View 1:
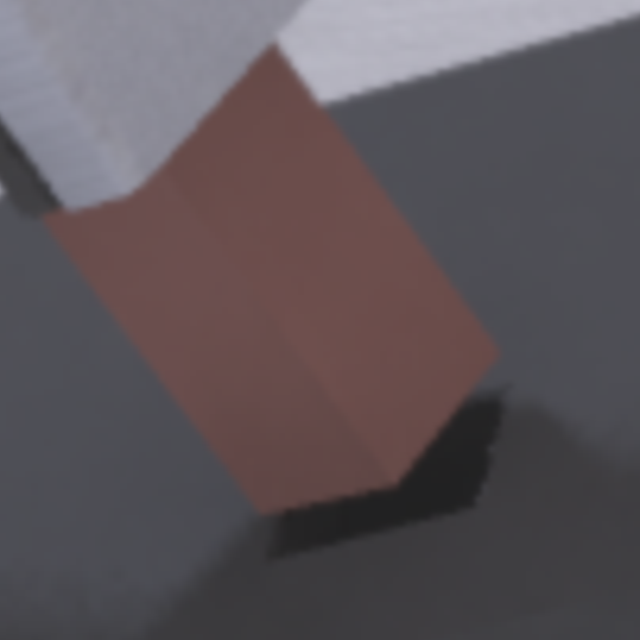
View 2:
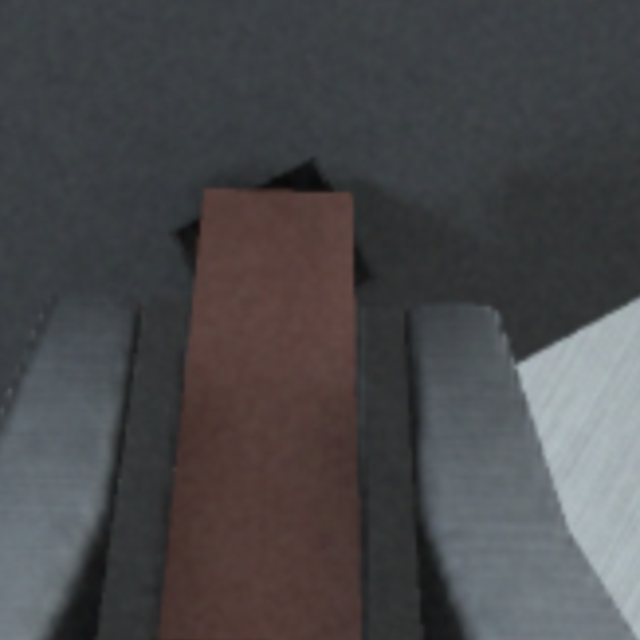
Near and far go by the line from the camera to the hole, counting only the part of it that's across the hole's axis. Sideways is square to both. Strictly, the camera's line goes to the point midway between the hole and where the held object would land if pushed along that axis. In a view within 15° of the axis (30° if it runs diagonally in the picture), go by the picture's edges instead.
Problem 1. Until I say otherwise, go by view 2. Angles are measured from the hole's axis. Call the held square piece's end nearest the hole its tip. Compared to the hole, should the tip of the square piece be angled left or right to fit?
Left.
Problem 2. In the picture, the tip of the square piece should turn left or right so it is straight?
left
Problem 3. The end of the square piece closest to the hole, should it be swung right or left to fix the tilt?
It should be swung left.
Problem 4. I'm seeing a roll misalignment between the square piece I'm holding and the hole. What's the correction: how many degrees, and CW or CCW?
27° CCW
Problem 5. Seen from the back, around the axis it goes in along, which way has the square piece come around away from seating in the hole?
Clockwise
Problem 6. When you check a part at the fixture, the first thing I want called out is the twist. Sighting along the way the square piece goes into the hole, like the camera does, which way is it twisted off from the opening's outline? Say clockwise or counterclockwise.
clockwise
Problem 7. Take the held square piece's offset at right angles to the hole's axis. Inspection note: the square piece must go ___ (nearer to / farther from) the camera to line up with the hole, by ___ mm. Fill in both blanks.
Farther from, 0.9 mm
